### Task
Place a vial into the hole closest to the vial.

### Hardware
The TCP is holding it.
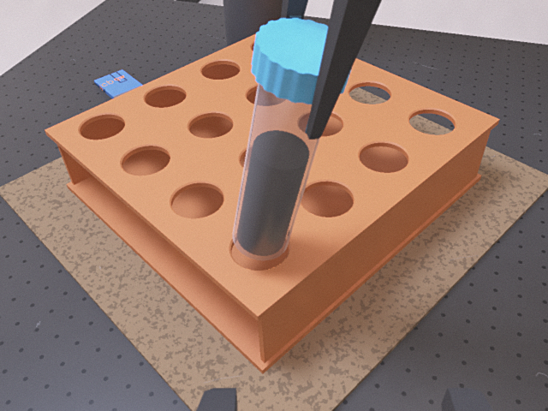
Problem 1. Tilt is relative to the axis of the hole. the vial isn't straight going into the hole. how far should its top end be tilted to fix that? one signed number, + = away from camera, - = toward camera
+5°
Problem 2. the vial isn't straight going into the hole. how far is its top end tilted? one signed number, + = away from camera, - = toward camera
-5°
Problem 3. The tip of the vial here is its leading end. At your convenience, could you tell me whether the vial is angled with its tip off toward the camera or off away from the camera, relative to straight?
Away
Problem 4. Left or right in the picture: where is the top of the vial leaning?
Right
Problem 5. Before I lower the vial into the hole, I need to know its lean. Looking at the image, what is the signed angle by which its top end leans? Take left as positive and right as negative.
-11°
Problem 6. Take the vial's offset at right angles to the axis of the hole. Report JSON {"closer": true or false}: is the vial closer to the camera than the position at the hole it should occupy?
{"closer": true}
